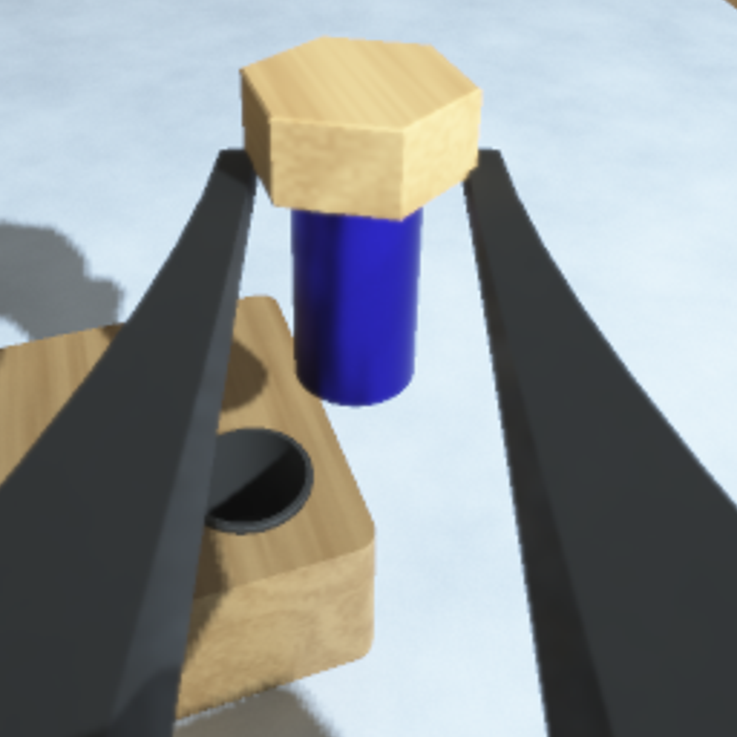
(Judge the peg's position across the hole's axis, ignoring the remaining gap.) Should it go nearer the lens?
No
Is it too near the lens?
Yes
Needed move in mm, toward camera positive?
-7.3 mm
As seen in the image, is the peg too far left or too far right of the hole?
Too far right
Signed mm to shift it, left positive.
23.9 mm
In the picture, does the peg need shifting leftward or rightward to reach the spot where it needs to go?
It needs shifting leftward.
